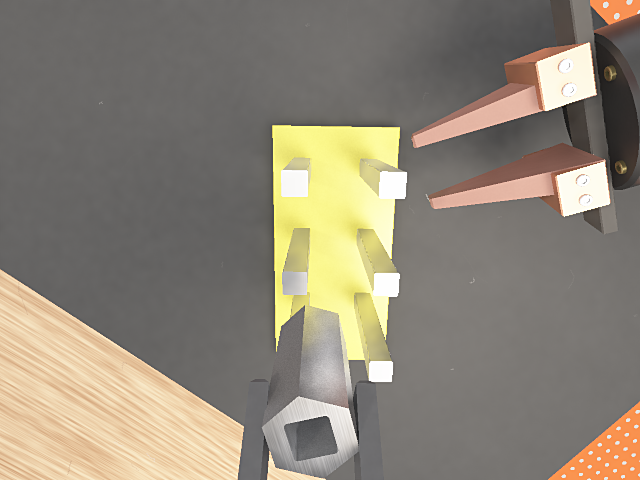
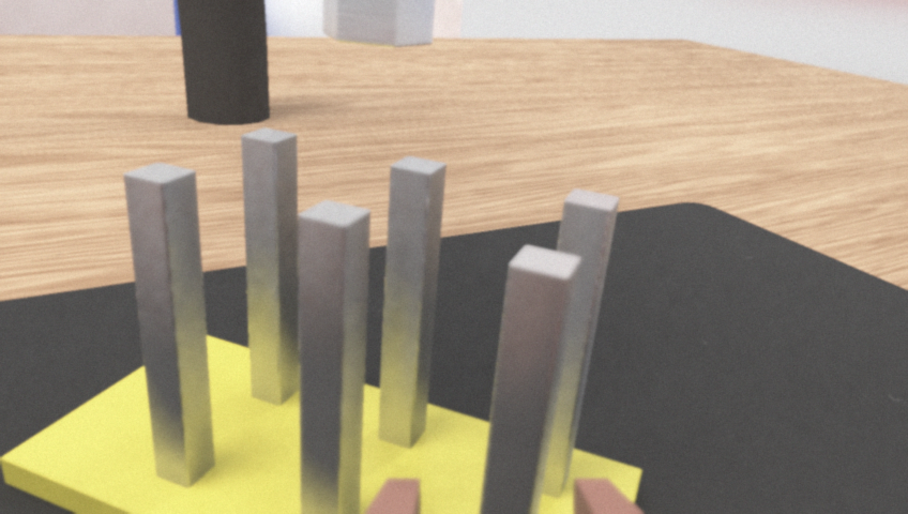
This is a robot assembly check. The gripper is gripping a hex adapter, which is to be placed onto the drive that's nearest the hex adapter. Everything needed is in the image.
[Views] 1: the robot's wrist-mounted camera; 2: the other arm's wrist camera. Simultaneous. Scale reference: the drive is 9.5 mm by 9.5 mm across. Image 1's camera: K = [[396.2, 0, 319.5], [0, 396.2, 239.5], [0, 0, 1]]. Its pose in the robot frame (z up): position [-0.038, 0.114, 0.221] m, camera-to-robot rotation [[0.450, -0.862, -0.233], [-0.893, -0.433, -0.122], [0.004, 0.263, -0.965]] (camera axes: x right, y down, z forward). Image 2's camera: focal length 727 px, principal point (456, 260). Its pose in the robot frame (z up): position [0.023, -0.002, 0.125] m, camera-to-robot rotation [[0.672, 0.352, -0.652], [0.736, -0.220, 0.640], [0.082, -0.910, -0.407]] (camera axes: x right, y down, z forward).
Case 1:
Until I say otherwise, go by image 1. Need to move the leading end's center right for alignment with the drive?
No

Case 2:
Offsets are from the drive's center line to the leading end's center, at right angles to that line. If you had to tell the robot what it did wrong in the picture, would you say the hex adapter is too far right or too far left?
I'd say it's too far right.

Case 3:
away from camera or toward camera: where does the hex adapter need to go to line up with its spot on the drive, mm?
toward camera, 6.6 mm

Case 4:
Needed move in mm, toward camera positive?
6.6 mm

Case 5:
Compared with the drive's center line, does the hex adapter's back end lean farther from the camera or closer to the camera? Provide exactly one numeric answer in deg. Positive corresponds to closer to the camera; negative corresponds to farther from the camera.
0

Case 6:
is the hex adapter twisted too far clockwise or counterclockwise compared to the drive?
counterclockwise

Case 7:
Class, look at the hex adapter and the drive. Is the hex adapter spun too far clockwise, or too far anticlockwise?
anticlockwise
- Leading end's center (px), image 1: (313, 334)
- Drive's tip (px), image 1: (294, 283)
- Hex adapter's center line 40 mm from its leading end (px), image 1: (311, 421)
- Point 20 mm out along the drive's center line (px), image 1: (291, 305)
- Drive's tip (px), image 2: (418, 164)
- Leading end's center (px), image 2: (377, 38)
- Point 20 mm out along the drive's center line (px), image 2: (424, 70)
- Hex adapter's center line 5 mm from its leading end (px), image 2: (378, 11)
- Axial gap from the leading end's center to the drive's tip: 26.0 mm
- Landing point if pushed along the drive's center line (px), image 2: (372, 167)
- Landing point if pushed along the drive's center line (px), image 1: (314, 301)
